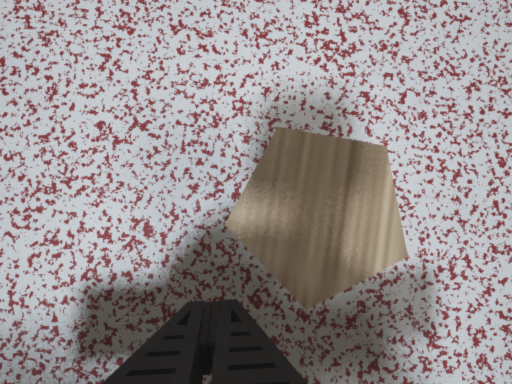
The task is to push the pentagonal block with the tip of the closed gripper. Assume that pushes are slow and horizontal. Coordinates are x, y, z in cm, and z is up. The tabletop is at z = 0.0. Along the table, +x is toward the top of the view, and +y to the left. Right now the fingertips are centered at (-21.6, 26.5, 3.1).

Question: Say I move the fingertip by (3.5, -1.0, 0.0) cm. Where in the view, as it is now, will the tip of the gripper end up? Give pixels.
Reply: (250, 186)

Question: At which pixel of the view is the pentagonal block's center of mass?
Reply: (308, 214)

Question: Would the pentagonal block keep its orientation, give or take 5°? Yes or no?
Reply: No

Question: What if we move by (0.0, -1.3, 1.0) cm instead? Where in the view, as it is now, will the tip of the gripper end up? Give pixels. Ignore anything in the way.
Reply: (265, 324)

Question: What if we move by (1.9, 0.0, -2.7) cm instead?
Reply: (222, 240)

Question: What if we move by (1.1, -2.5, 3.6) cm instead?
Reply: (347, 300)

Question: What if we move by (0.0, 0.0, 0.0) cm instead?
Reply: (213, 314)

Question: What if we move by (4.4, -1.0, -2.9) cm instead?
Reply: (249, 172)
